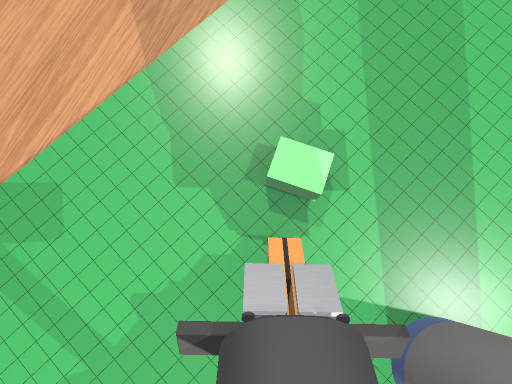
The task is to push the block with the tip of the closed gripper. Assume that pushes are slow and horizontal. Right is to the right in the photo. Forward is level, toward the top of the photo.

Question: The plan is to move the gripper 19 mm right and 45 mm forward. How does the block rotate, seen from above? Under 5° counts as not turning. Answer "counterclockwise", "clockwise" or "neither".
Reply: counterclockwise

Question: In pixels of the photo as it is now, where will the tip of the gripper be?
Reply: (316, 167)

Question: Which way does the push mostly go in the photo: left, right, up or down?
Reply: up

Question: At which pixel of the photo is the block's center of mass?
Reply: (298, 169)
